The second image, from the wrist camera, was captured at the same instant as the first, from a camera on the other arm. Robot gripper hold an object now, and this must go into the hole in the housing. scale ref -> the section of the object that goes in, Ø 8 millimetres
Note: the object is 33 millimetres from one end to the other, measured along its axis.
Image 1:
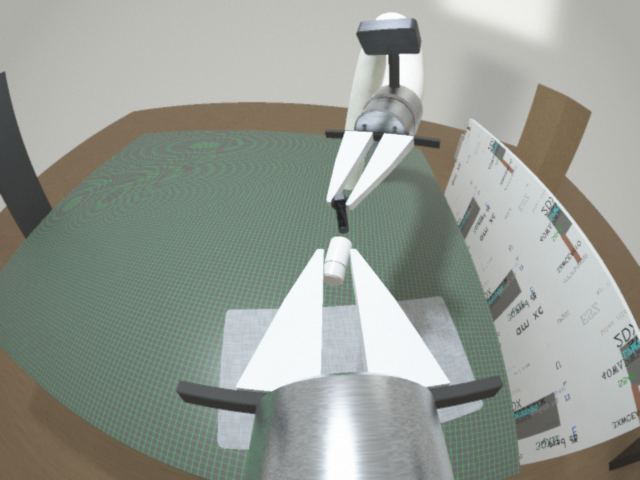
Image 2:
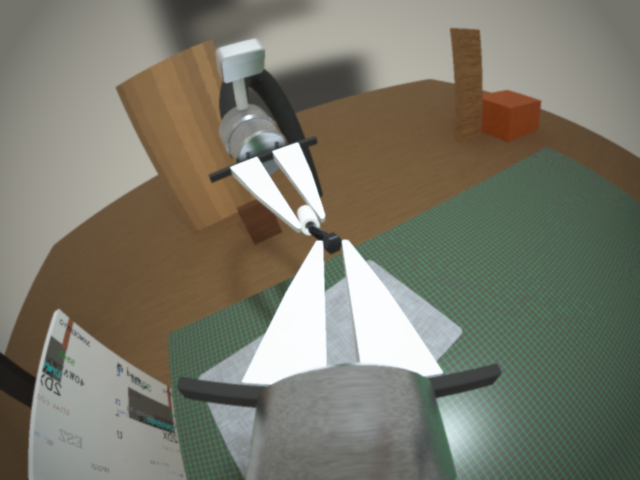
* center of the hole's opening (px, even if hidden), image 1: [341, 243]
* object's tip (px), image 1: [343, 230]
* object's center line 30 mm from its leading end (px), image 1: [339, 201]
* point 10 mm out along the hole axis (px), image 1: [344, 232]
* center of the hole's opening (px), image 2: [310, 226]
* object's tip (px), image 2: [312, 229]
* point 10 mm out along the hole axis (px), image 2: [312, 231]
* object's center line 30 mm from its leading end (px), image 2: [332, 243]
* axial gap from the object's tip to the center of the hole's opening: 9.9 mm
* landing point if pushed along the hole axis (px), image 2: [310, 224]
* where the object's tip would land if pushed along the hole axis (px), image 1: [341, 241]
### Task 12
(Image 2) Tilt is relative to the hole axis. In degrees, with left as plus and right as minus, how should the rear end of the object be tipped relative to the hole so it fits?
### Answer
+18°
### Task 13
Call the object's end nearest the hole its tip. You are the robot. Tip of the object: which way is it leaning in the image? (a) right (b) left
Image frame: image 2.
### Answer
b
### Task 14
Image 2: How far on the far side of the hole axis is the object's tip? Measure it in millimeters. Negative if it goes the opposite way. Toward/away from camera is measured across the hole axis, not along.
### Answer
-2.2
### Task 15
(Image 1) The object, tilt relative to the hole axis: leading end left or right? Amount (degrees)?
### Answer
right, 18 degrees
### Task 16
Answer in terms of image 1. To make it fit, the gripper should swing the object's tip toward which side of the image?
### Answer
Left
